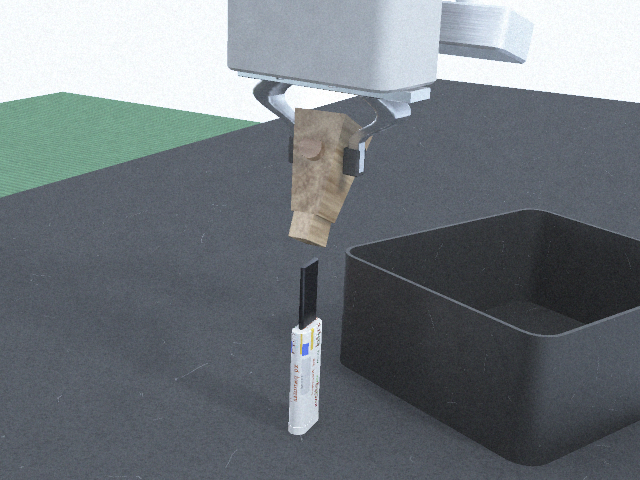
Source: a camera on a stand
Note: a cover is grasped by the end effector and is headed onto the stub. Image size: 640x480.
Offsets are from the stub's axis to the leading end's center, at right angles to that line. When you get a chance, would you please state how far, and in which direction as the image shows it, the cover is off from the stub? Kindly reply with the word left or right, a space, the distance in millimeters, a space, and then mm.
left 2 mm
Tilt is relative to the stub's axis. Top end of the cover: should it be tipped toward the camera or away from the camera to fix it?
toward
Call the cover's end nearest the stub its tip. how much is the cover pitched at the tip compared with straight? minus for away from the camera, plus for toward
+23°
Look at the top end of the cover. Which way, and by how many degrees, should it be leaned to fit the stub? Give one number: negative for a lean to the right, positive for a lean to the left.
+11°
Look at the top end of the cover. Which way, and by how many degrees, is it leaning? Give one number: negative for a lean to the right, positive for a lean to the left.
-11°
